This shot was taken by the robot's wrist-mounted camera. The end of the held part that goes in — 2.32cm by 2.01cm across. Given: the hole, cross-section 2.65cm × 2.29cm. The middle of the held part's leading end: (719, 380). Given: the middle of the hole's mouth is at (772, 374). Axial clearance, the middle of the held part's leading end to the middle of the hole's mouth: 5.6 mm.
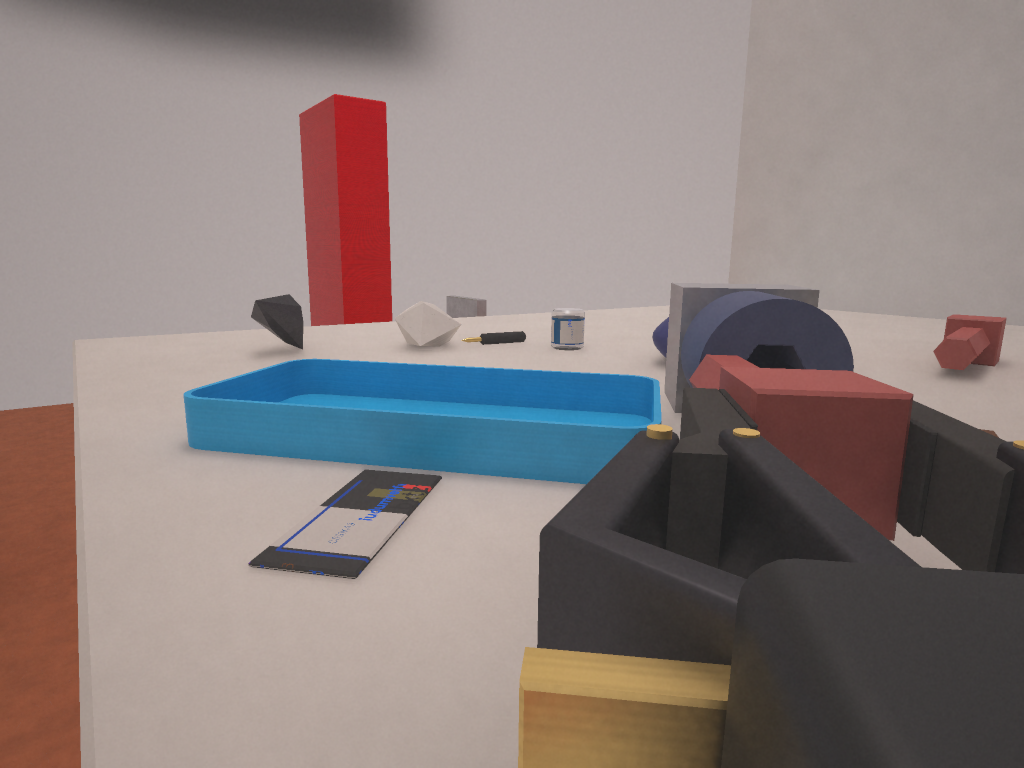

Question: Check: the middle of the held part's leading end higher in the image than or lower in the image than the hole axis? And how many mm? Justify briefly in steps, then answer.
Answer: Tip at (719, 380), hole at (772, 374)
Gap along the axis ≈ 5.6 mm
Pushed straight in, it lands at (716, 377)
Its miss has a component of 4.2 px toward the bottom of the picture
Scale that way ≈ 2.48 px/mm
Offset = 4.2 / 2.48 = 1.7 mm
Answer: Lower, 1.7 mm

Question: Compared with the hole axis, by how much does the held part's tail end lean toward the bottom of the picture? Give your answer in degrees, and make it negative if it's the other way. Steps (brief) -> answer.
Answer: Tip at (719, 380)
50 mm back along its center line: (752, 406)
If it were straight, that would be at (750, 412)
The difference has a component of 5.5 px toward the top of the picture
At about 3.13 px/mm, that's 5.5 / 3.13 = 1.8 mm
Its tail end leans asin(1.8 / 50) = 2° that way, so its tip points toward the bottom of the picture
Answer: -2

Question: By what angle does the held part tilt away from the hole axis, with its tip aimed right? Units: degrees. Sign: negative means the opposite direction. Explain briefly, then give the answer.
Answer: Tip at (719, 380)
50 mm back along its center line: (752, 406)
If it were straight, that would be at (750, 412)
The difference has a component of 0.9 px right
At about 3.34 px/mm, that's 0.9 / 3.34 = 0.3 mm
Its tail end leans asin(0.3 / 50) = 0° that way
Answer: 0

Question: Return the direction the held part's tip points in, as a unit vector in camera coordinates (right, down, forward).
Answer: [0.12, -0.17, 0.98]

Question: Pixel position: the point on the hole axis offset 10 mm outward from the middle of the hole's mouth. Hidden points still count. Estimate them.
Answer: (780, 379)

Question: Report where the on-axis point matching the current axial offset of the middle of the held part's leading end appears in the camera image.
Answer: (776, 377)

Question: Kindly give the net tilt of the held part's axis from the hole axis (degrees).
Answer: 2°
